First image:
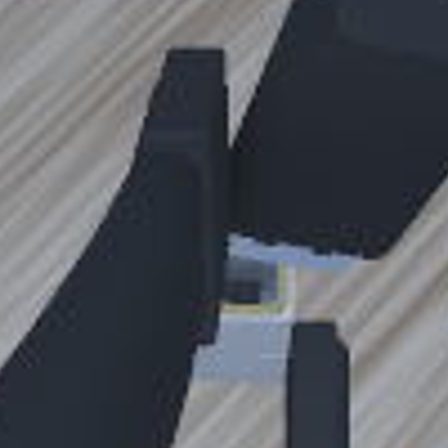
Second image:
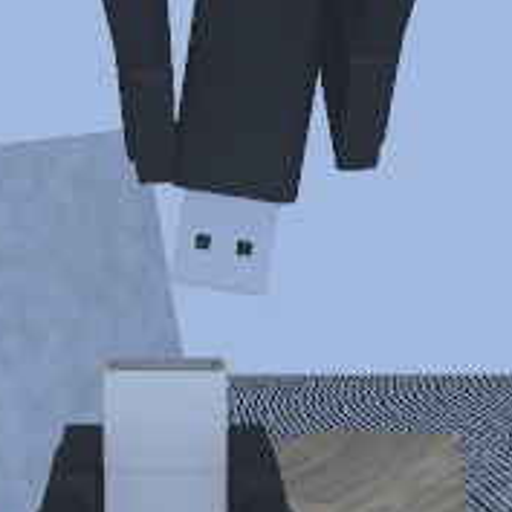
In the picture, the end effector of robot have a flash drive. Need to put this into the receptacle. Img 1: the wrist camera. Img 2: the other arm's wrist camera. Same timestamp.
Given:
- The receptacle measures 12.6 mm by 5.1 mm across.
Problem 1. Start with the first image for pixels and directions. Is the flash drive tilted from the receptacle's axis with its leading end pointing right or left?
left

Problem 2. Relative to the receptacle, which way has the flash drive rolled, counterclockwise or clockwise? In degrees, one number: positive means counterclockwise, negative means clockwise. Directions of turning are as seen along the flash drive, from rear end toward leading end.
-7

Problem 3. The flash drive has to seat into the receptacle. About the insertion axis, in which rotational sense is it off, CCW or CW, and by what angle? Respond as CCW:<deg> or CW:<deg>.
CW:7

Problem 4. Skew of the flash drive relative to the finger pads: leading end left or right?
left

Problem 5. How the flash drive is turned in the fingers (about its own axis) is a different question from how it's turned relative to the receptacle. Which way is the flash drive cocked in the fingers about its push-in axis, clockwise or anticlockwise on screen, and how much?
clockwise, 7°

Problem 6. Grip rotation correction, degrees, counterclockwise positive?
+7°

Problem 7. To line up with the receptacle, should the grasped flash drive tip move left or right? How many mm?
left, 6.7 mm
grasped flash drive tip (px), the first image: (285,242)
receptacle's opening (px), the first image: (214,278)
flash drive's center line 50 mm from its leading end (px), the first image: (414,21)
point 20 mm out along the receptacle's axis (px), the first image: (213,208)
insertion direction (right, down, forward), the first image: [-0.08, 0.48, 0.88]
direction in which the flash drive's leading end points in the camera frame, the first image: [-0.22, 0.45, 0.87]
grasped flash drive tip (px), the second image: (217,287)
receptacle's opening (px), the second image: (165,364)
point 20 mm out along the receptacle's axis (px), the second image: (165,208)
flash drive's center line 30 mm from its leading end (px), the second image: (255,47)
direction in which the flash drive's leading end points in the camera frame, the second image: [-0.14, 0.97, 0.20]
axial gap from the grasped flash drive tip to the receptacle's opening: 10.0 mm
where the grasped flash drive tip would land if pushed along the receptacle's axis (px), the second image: (217,363)
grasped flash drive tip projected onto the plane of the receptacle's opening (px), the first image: (282,275)
